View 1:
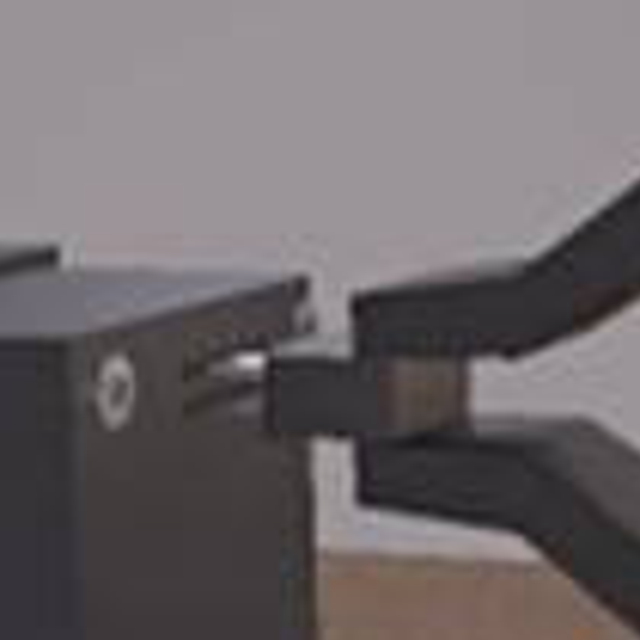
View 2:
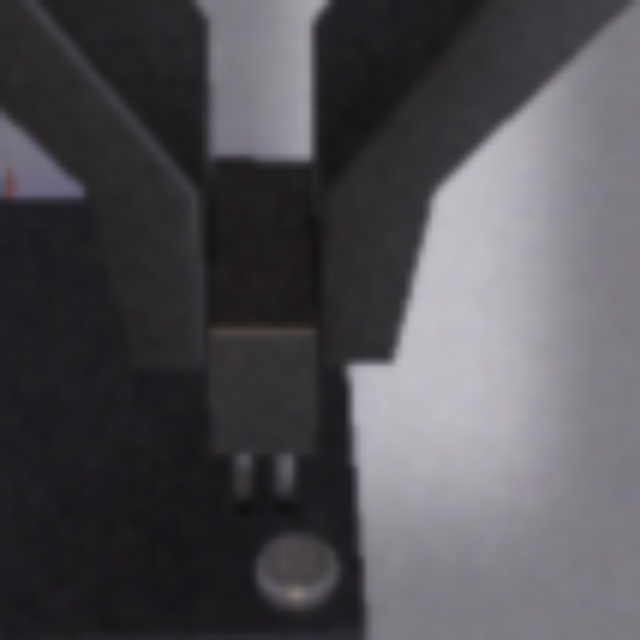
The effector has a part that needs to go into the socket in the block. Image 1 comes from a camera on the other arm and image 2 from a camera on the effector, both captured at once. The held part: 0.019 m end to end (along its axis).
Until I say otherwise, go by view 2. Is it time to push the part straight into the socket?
Yes. It's lined up and straight, so guide it straight in.

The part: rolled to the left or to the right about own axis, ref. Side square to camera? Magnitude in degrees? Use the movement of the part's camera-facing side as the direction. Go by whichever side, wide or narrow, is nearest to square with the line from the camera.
0 degrees
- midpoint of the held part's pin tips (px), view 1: x=246, y=378
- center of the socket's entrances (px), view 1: x=226, y=377
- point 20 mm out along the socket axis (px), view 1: x=417, y=384
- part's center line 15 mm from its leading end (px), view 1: x=390, y=383
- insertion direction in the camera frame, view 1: [-0.94, -0.04, 0.33]
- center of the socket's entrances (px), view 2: x=264, y=430
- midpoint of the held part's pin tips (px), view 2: x=263, y=414
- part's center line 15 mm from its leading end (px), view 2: x=262, y=281
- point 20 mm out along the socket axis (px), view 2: x=262, y=253
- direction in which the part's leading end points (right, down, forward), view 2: [-0.07, 0.71, 0.70]
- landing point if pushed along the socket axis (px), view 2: x=263, y=431
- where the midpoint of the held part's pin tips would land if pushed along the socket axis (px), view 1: x=226, y=378

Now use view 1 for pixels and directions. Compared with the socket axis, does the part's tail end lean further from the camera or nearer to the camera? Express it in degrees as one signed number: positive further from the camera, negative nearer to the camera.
0
